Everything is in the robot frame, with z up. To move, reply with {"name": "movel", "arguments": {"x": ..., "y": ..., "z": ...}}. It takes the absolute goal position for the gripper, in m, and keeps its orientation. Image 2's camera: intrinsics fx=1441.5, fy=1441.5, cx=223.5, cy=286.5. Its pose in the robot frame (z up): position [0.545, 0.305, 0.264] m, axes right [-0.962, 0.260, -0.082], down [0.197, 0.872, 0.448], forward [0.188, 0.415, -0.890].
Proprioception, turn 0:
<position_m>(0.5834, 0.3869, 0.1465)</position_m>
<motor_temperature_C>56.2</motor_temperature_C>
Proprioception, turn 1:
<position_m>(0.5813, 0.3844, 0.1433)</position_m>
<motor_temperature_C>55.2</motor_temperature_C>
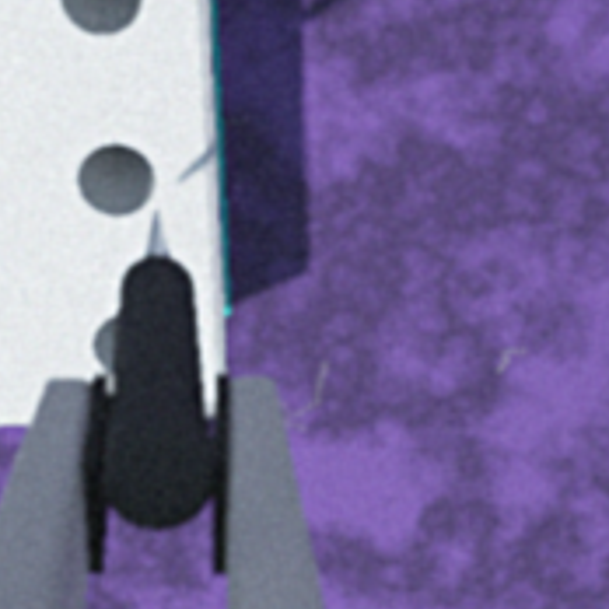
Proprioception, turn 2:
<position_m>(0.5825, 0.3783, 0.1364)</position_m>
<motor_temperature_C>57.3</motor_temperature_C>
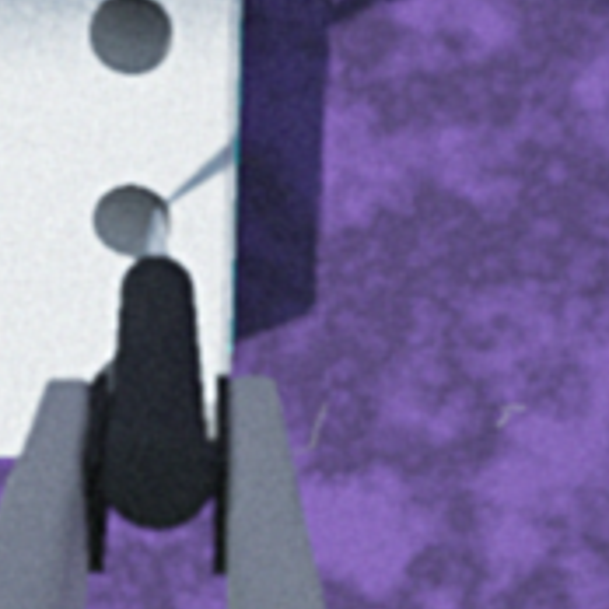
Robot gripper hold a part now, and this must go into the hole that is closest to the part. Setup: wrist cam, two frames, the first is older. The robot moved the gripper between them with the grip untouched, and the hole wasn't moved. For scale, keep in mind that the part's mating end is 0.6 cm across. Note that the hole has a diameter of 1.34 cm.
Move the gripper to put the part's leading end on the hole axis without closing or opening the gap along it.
{"name": "movel", "arguments": {"x": 0.5870, "y": 0.3792, "z": 0.1367}}
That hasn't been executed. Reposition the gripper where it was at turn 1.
{"name": "movel", "arguments": {"x": 0.5813, "y": 0.3844, "z": 0.1433}}
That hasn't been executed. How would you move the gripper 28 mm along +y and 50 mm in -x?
{"name": "movel", "arguments": {"x": 0.5325, "y": 0.4063, "z": 0.1364}}
